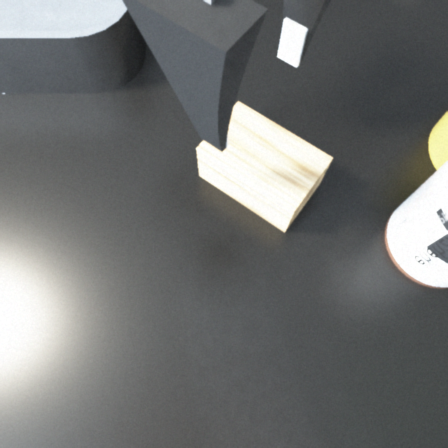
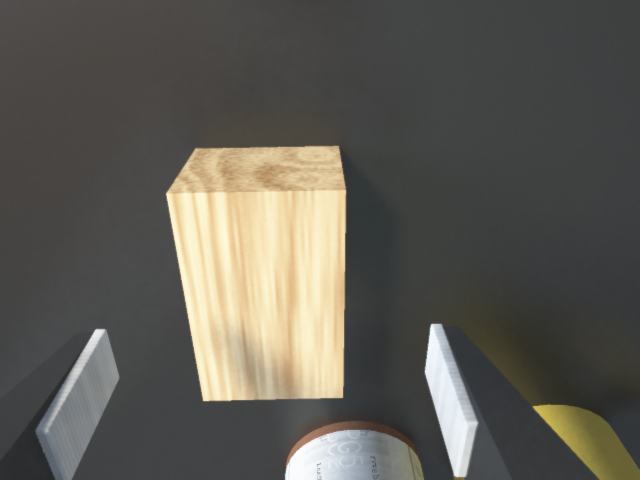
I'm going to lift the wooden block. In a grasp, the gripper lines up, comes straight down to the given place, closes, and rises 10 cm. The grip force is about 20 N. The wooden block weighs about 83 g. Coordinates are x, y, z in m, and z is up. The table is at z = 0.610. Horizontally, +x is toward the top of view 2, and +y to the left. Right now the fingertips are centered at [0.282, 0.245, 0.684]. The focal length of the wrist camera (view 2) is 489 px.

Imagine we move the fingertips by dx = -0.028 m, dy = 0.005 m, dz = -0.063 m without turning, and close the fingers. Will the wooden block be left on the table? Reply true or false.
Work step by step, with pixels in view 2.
Open fingertips: [177, 295] and [370, 292]
Their height above the table: 0.012 m
Way in: clear.
The fingers overlap it by 0.026 m from their tips.
Width at the pads: 0.047 m
Once gripped, the pads press on it head-on.
Weight: about 83 g
Center of mass: [270, 274], 0.013 m horizontally from the middle of where it's gripped
The pads can hold that.
Answer: false
